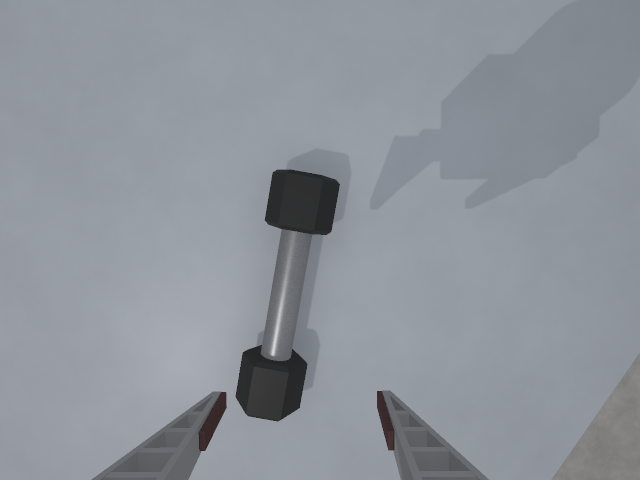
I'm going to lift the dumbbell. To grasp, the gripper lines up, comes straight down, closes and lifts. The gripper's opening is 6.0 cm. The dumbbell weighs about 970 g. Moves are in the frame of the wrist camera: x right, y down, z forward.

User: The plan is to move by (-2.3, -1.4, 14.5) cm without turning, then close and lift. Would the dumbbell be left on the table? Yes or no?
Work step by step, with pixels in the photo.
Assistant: Open fingertips: (241, 305) and (320, 304)
Their height above the table: 2.9 cm
Way in: clear.
The fingers overlap it by 0.6 cm from their tips.
They meet a corner or a slope.
That's too steep for friction to hold.
Answer: Yes

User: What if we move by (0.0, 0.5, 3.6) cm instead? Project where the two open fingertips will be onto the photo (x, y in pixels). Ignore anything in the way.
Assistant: (243, 379) and (366, 378)

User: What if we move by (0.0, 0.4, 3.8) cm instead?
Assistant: (244, 377) and (365, 376)

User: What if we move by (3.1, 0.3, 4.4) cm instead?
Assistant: (307, 371) and (425, 370)

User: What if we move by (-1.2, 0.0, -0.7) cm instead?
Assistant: (191, 406) and (348, 405)

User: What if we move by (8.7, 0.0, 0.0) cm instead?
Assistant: (442, 399) and (593, 398)

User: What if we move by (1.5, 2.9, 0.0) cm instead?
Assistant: (263, 472) and (414, 472)

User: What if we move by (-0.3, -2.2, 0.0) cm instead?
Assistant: (219, 343) and (369, 342)
